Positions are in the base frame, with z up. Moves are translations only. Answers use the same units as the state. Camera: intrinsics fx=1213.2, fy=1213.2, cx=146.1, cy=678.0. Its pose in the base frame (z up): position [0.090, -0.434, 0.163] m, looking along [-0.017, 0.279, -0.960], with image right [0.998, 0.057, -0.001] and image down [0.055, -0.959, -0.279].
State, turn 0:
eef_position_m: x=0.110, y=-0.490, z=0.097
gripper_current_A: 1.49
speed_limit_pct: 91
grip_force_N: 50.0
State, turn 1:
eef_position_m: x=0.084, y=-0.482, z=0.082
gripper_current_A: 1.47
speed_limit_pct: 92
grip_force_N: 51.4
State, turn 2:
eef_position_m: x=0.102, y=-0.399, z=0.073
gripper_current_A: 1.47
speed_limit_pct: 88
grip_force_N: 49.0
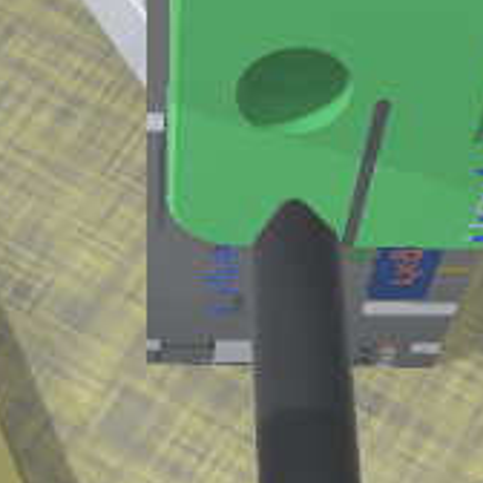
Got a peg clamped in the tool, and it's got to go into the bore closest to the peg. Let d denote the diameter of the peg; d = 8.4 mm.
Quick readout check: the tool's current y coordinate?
-0.399

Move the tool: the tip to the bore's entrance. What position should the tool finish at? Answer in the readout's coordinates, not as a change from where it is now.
x=0.101, y=-0.390, z=0.077

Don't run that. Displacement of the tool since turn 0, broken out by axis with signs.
x=-0.008, y=0.091, z=-0.024

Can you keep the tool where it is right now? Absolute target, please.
x=0.102, y=-0.399, z=0.073
